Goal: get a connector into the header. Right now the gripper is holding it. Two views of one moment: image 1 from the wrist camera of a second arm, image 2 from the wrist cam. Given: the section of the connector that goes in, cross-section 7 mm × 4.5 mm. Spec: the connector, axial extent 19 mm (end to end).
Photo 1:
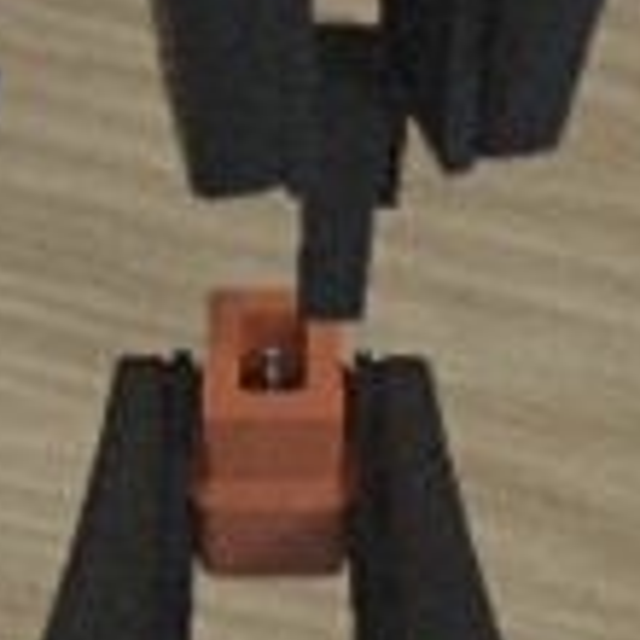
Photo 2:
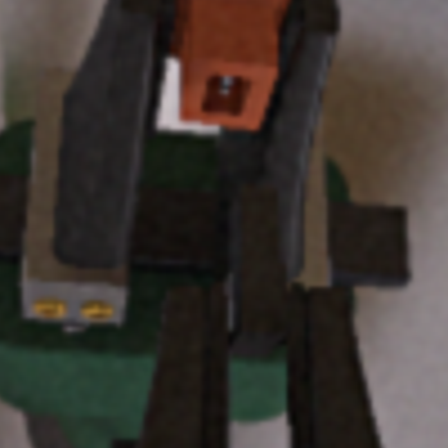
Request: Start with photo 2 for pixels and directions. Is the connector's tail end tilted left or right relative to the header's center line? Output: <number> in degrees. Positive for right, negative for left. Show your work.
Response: Tip at [254, 197]
10 mm back along its center line: [254, 274]
If it were straight, that would be at [255, 272]
The difference has a component of 0.6 px left
At about 8.59 px/mm, that's 0.6 / 8.59 = 0.1 mm
Its tail end leans asin(0.1 / 10) = 1° that way, so its tip points right
So: -1
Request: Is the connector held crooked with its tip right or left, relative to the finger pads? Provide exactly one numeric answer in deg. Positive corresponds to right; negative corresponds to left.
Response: 0
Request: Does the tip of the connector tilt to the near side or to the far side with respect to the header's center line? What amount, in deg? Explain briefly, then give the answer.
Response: If it were straight, the connector would be seen about 60° from end-on
It's seen about 63° from end-on
Its tail end leans 63 - 60 = 3° to the far side, so its tip points to the near side
So: Near side, 3°
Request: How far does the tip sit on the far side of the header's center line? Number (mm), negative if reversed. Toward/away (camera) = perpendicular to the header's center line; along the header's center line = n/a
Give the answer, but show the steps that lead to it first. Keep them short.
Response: Photo 2: tip at [254, 197], header at [226, 95]
Photo 1: tip at [331, 283], header at [272, 350]
Let g be the gap along the axis, d the offset away from photo 2's camera, and s the offset to the right in photo 2
s ≈ 3.3 mm
In photo 2 it looks 11.9 mm out along the axis: 0.81 g + 0.58 d - 0.01 s = 11.9
In photo 1 it looks 4.5 mm out along the axis: 0.62 g - 0.78 d + 0.14 s = 4.5
Solving: g = 11.8 mm, d = 4.2 mm
So: 4.2
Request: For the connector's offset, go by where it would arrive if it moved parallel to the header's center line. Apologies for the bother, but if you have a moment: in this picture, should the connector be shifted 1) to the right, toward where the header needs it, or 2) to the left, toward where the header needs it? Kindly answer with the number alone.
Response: 2
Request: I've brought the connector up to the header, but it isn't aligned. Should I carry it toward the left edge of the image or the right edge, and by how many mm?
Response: The left edge, 3.3 mm
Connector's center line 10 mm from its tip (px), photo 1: [338, 180]
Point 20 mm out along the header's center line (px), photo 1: [273, 157]
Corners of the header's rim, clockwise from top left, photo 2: [208, 73], [253, 78], [242, 116], [200, 112]
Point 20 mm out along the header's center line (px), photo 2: [226, 243]
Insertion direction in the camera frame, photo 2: [-0.01, -0.92, 0.38]
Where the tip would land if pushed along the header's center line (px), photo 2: [252, 115]
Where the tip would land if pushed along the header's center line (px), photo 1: [325, 387]
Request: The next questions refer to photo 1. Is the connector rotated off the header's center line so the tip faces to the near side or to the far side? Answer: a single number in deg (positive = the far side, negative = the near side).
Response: 3
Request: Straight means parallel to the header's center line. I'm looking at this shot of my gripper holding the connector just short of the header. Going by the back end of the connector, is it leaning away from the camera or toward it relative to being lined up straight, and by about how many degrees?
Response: Toward the camera, 3°
